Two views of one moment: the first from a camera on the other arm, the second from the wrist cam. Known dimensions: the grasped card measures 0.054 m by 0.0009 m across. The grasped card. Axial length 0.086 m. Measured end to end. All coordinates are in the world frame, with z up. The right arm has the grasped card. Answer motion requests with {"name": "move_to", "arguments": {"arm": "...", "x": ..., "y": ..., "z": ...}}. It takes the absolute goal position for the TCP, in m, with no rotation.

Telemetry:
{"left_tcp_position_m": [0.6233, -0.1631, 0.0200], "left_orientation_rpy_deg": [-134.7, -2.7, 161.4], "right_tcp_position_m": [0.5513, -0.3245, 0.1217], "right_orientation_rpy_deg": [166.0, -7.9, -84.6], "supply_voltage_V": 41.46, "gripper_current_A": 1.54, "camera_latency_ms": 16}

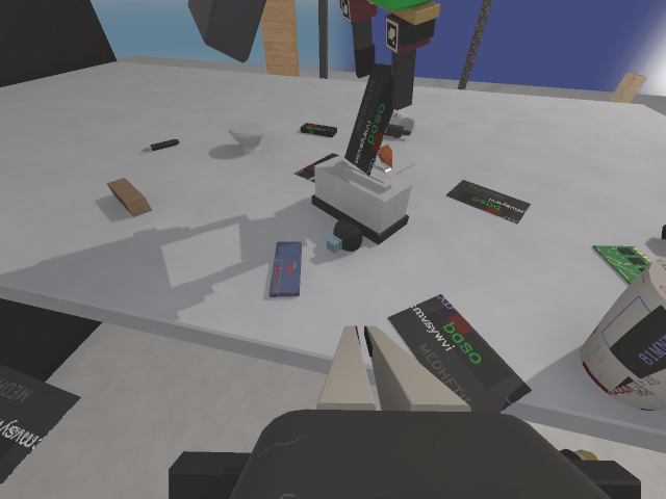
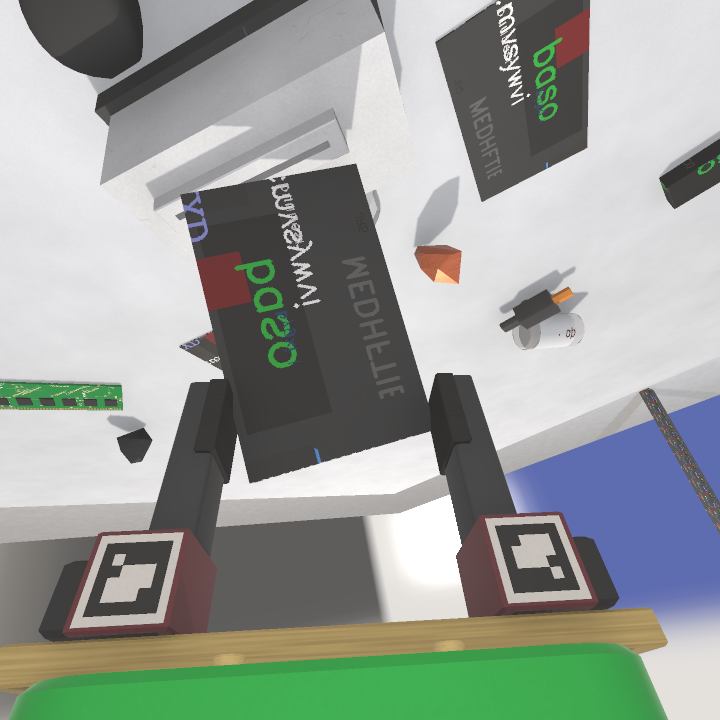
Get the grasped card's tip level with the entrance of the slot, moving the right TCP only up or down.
{"name": "move_to", "arguments": {"arm": "right", "x": 0.5513, "y": -0.3245, "z": 0.1177}}

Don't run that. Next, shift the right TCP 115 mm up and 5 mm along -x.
{"name": "move_to", "arguments": {"arm": "right", "x": 0.5463, "y": -0.3245, "z": 0.2367}}
